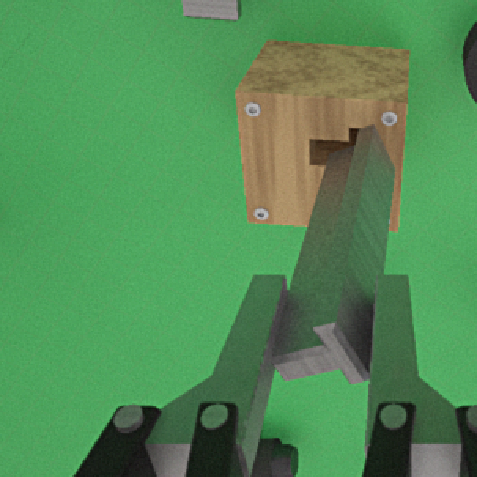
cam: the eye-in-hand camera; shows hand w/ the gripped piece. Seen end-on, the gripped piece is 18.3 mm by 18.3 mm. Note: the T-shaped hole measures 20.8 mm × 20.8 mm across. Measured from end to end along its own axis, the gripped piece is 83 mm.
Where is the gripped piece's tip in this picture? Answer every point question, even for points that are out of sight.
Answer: [359, 153]

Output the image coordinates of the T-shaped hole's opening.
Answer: [341, 154]

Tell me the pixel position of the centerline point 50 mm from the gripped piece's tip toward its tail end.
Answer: [337, 256]

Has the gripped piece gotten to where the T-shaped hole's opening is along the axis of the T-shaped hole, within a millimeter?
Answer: Yes

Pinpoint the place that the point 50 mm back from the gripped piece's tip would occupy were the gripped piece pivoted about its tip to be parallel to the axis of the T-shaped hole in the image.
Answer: [341, 257]

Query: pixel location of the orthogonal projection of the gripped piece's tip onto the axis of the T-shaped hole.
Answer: [340, 155]

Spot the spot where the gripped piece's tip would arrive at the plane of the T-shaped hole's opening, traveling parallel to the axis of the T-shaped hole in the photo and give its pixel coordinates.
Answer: [360, 152]

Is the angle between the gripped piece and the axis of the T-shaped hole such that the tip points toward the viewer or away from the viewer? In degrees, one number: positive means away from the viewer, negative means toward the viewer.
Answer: 0

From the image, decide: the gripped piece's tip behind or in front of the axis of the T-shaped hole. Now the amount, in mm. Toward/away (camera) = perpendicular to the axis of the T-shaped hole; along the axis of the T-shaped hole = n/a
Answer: In front, 2 mm

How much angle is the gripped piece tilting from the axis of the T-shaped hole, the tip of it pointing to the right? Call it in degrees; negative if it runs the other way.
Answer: 1

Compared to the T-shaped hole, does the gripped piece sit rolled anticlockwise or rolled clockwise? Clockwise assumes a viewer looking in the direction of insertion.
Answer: Anticlockwise

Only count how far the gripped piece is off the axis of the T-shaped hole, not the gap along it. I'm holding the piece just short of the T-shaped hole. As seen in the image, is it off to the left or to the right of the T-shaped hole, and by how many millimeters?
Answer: To the right, 6 mm

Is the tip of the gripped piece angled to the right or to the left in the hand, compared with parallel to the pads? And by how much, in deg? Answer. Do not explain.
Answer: Right, 2°
